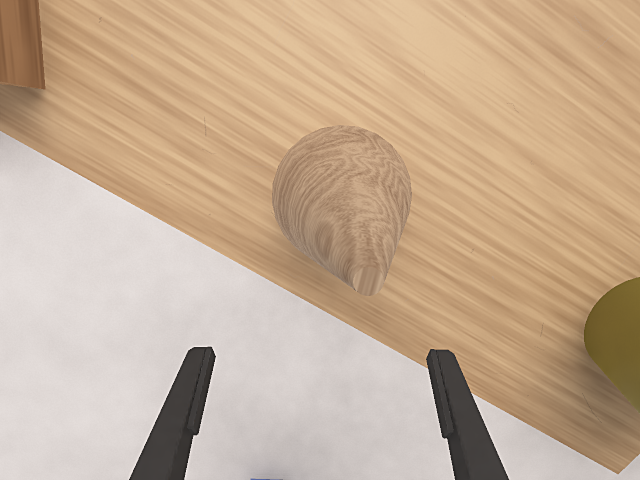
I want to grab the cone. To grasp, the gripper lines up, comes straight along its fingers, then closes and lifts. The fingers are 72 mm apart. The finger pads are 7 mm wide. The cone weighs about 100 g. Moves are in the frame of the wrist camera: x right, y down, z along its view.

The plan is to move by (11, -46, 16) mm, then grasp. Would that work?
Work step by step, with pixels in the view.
Open fingertips: (255, 218) and (445, 219)
Their height above the table: 53 mm
Way in: clear.
The fingers overlap it by 31 mm from their tips.
Width at the pads: 42 mm
Once gripped, the pads press on it about 15° from head-on.
Weight: about 100 g
Center of mass: (345, 209)
The pads can hold that.
Answer: Yes

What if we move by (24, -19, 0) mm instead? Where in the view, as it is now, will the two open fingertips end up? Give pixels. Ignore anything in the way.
(285, 293) and (498, 295)

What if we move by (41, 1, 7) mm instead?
(335, 348) and (538, 350)

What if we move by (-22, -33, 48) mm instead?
(197, 249) and (351, 251)

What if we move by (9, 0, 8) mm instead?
(246, 344) and (446, 346)

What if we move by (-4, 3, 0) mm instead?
(202, 358) and (415, 360)

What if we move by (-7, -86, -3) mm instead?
(191, 93) and (409, 95)
